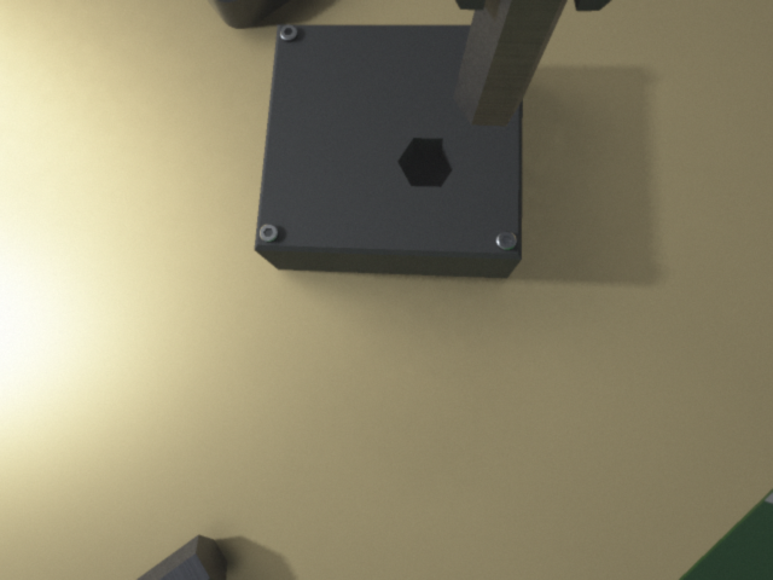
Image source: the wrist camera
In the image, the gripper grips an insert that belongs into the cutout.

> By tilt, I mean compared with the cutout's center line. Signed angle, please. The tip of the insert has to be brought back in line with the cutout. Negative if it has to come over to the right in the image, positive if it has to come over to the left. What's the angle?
-4.7°

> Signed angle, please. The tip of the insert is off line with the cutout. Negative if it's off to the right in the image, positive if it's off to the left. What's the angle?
4.7°

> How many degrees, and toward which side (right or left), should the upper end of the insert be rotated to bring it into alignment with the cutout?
4.7° to the left

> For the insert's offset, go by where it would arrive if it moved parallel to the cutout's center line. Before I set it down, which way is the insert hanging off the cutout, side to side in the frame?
Right

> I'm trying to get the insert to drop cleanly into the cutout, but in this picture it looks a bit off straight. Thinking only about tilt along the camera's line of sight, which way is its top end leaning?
Away from the camera

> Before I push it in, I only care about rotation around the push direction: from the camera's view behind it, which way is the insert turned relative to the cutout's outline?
Counterclockwise
